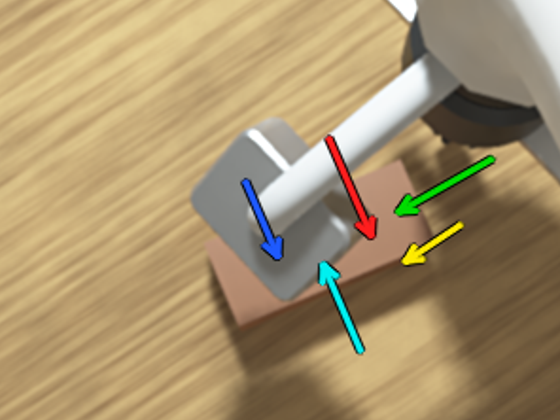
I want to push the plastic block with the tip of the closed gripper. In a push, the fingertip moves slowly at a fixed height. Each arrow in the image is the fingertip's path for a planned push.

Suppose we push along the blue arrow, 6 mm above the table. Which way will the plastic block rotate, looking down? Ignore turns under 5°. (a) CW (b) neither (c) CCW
c

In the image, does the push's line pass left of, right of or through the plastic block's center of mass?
Left of it

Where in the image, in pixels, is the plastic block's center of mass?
(318, 247)
